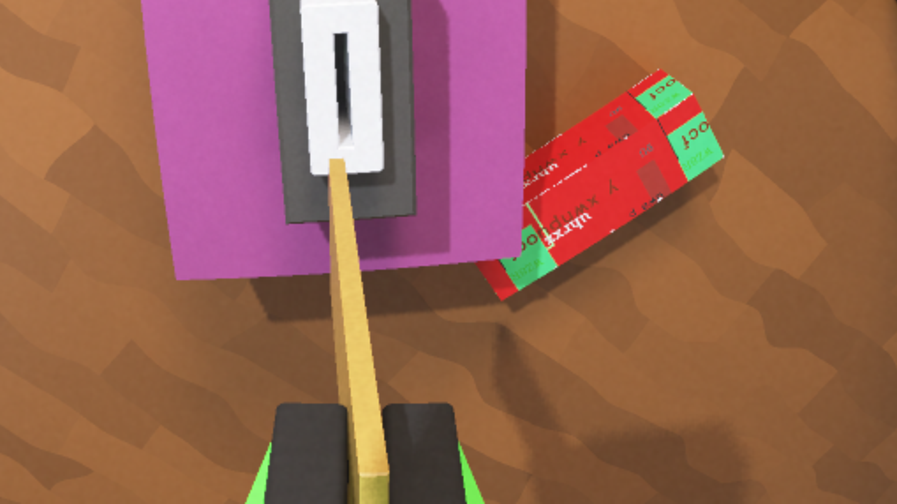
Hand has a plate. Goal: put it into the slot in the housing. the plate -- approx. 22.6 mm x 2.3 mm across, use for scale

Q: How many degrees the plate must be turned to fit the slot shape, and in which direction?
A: 2° counterclockwise
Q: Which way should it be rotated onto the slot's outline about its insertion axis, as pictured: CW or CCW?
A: CCW
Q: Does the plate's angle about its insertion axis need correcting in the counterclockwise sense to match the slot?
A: Yes.
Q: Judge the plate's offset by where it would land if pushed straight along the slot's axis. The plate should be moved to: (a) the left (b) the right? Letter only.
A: b
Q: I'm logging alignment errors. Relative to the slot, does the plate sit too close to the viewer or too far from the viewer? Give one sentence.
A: It sits too far from the viewer.
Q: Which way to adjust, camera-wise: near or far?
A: Near.
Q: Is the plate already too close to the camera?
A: No
